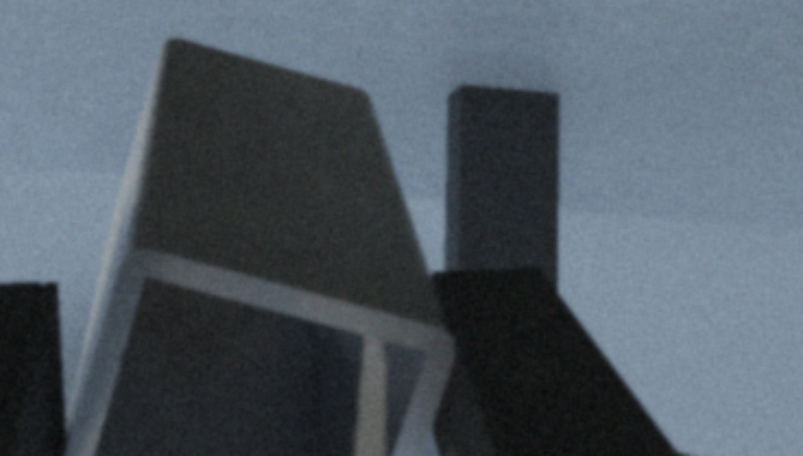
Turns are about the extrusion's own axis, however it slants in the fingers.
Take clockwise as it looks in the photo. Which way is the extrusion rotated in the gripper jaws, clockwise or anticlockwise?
Clockwise

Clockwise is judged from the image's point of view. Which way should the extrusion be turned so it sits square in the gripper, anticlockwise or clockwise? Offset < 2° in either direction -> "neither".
Anticlockwise

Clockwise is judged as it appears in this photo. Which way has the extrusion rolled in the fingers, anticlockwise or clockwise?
Clockwise

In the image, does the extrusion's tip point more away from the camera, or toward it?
Away

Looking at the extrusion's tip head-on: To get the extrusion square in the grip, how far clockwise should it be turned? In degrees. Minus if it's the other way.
18
